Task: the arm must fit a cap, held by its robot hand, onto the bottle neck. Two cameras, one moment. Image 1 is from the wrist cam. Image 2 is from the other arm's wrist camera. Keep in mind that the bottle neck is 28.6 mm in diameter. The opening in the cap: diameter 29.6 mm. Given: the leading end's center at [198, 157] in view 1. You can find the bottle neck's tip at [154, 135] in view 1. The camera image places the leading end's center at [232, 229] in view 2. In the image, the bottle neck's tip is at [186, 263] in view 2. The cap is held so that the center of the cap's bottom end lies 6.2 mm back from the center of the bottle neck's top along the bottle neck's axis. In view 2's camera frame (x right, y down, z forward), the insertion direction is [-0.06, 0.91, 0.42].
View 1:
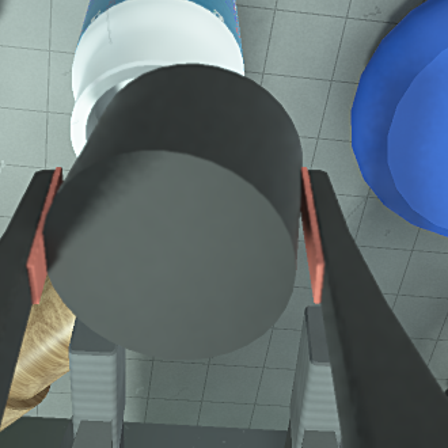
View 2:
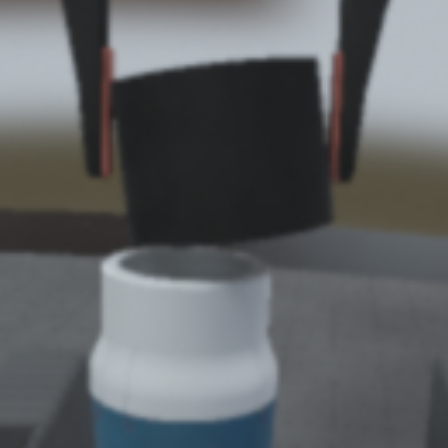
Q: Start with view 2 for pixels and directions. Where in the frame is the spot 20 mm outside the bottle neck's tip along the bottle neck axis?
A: [191, 146]

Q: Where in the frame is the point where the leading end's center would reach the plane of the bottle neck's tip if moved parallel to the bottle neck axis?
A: [230, 265]

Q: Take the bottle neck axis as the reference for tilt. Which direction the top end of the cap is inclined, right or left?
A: It is inclined to the left.

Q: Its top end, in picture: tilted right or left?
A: left

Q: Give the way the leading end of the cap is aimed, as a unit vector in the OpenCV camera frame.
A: [0.11, 0.93, 0.36]

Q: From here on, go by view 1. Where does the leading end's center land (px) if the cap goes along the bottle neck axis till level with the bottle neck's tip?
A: [198, 136]

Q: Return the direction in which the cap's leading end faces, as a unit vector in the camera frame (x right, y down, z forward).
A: [0.12, -0.42, 0.90]

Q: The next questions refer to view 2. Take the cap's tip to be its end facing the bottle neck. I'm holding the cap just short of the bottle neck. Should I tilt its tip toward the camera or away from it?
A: Away from the camera.

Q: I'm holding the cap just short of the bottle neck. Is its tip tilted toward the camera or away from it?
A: Toward the camera.

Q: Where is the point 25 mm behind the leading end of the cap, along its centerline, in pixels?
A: [215, 81]

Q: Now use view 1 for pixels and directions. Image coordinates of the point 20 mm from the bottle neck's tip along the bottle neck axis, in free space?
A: [149, 210]

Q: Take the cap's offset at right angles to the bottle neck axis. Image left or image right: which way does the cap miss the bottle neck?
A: Image right

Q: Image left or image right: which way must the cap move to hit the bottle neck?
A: Image left
